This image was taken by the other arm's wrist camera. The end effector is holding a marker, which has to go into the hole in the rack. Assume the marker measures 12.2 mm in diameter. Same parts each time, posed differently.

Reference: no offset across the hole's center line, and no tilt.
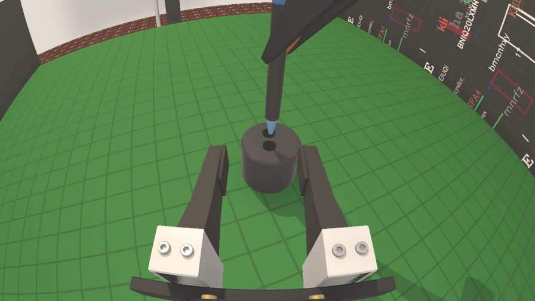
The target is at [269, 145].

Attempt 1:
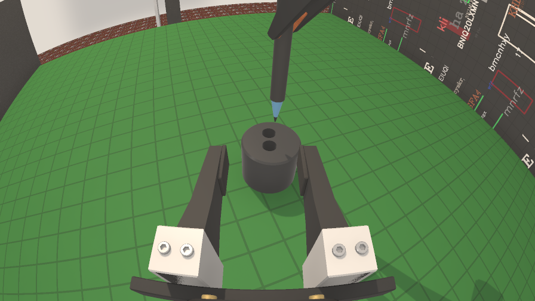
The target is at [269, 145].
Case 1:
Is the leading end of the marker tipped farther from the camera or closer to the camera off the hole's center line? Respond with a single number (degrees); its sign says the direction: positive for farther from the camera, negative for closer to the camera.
0

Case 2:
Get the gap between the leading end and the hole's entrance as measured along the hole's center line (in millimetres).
26.2

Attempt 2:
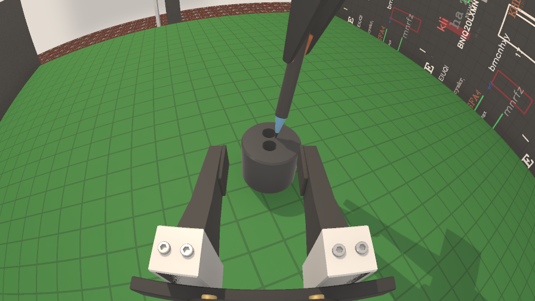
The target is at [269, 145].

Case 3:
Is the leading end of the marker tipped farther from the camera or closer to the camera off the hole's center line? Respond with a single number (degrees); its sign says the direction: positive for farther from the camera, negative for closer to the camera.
-12

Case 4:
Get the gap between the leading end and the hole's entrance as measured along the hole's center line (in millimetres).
0.3

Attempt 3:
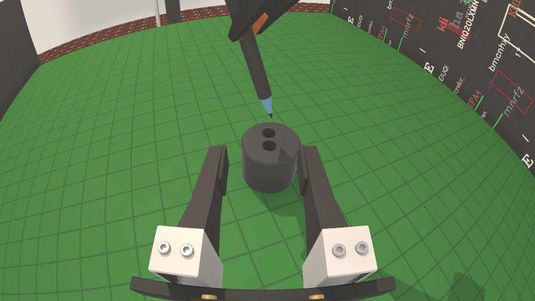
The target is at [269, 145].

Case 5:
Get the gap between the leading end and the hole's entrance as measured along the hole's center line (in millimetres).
24.4

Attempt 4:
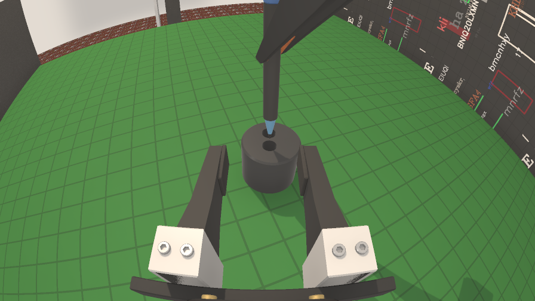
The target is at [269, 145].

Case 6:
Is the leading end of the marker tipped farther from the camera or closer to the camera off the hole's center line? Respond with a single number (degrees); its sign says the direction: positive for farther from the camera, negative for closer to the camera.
-1

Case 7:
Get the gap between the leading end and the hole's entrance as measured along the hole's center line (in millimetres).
10.4
